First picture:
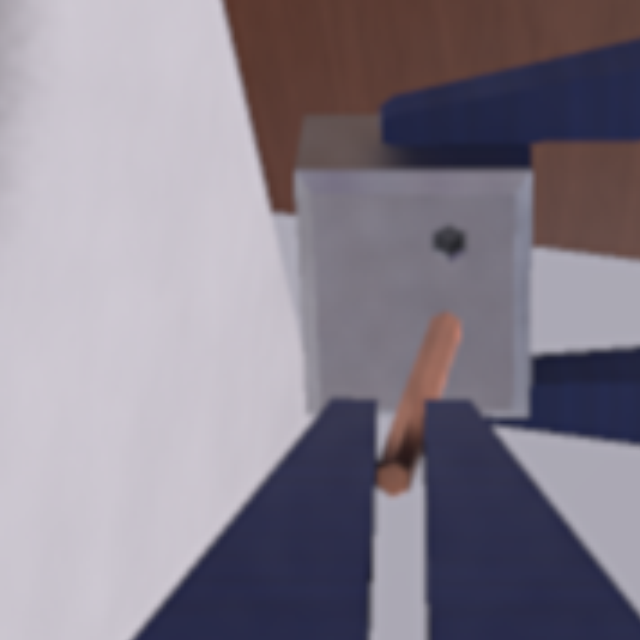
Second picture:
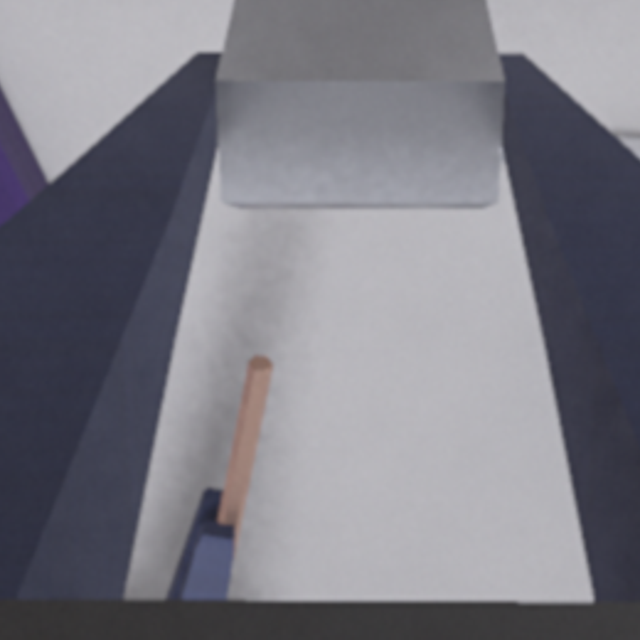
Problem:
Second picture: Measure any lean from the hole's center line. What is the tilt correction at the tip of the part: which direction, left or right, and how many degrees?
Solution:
Left, 10°

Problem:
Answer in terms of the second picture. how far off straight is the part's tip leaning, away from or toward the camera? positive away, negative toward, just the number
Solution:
-7°

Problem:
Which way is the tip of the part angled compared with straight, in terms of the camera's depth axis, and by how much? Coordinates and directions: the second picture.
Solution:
Toward the camera, 7°

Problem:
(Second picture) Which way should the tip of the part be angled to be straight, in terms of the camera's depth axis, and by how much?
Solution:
Away from the camera, 7°

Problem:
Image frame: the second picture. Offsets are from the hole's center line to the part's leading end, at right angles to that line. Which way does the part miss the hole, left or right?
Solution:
left

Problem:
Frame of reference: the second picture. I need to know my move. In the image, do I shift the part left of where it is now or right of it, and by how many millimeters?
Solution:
Right of it, 4.4 mm
